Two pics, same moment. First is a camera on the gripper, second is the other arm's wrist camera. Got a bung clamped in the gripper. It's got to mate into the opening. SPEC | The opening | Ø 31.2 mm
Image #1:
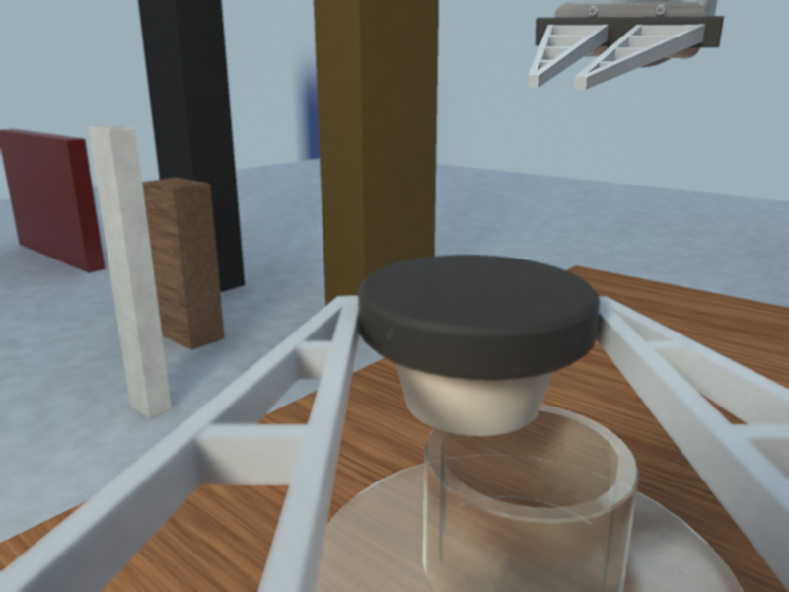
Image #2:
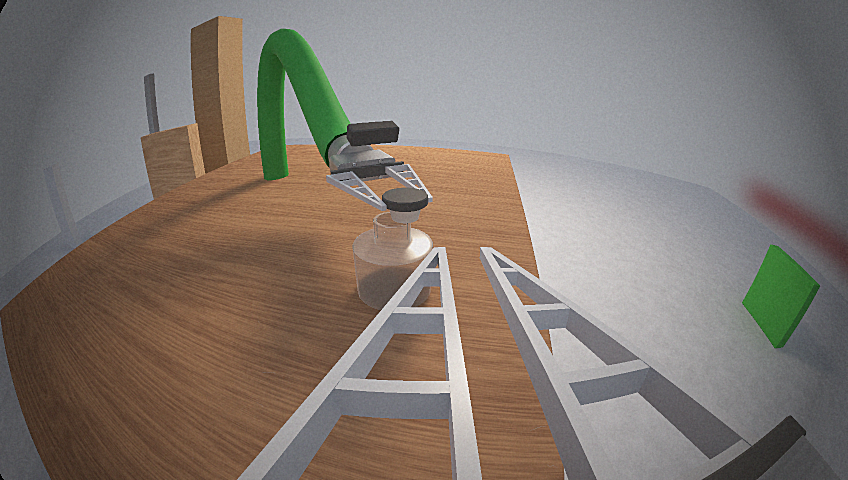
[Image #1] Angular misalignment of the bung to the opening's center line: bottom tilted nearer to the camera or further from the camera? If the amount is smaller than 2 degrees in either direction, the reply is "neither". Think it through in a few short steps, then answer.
Bottom at (472, 400)
20 mm back along its center line: (476, 302)
If it were straight, that would be at (476, 302)
The difference has a component of 0.0 px further from the camera
At about 1.85 px/mm, that's 0.0 / 1.85 = 0.0 mm
Its top leans asin(0.0 / 20) = 0° that way
Answer: neither
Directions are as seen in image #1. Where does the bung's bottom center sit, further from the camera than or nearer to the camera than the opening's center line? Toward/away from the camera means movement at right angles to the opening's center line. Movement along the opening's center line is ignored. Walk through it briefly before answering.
Image #1: bottom at (472, 400), opening at (528, 451)
Image #2: bottom at (405, 217), opening at (391, 218)
Let g be the gap along the axis, d the offset away from image #1's camera, and s the offset to the right in image #1
s ≈ -10.8 mm
In image #1 it looks 8.3 mm out along the axis: 0.85 g + 0.53 d + 0.03 s = 8.3
In image #2 it looks 0.9 mm out along the axis: 0.91 g - 0.4 d - 0.09 s = 0.9
Solving: g = 4.1 mm, d = 9.6 mm
Answer: further
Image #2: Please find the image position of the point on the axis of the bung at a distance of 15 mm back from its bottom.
(405, 203)
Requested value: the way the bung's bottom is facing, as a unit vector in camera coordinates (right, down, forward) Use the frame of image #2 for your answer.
[-0.03, 0.87, 0.49]
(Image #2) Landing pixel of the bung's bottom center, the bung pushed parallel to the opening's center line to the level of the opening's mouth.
(405, 221)
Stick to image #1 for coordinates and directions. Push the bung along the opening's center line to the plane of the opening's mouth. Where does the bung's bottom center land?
(471, 419)
